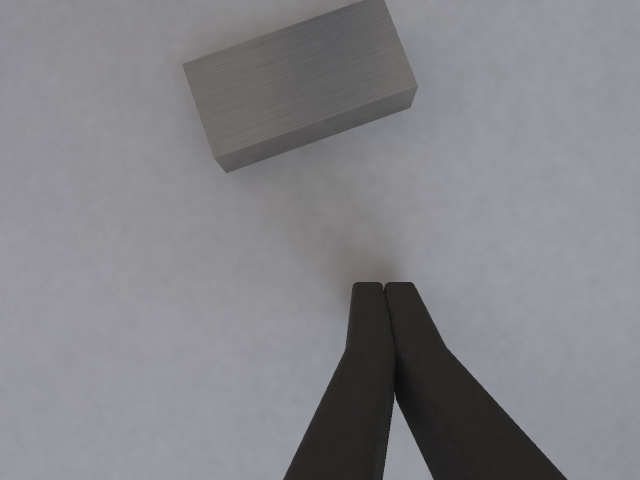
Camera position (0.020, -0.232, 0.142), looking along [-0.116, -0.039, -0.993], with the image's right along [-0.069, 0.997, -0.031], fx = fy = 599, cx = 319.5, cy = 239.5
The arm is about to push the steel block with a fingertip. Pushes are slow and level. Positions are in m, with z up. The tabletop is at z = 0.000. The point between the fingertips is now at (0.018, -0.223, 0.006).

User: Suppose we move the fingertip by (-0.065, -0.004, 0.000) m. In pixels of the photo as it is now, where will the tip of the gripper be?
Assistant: (381, 33)

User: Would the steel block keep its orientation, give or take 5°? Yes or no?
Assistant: No

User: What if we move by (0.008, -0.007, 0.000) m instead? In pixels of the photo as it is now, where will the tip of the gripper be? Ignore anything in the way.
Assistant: (349, 340)
